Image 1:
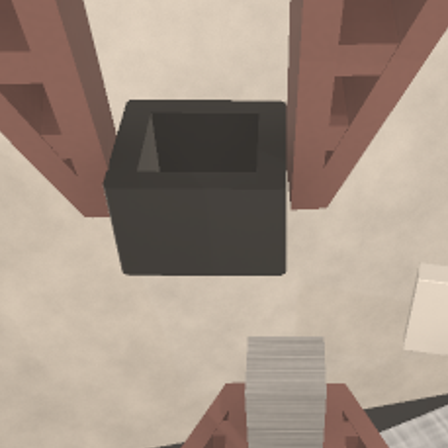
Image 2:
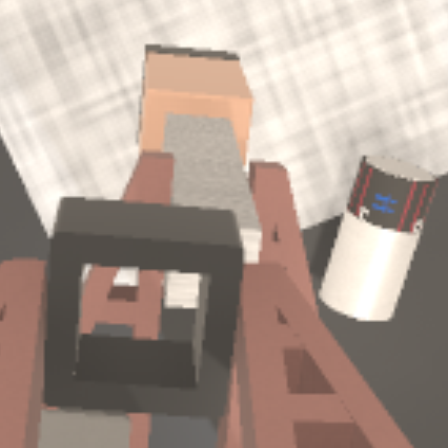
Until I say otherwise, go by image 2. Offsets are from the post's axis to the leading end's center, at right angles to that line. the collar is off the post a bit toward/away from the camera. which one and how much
toward, 6 mm
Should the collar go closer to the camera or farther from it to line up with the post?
Farther
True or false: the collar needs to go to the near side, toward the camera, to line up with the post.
False
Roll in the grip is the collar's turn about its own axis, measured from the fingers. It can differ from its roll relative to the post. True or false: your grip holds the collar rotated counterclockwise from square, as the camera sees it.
False
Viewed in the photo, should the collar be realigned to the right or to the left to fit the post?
Right
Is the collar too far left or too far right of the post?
left
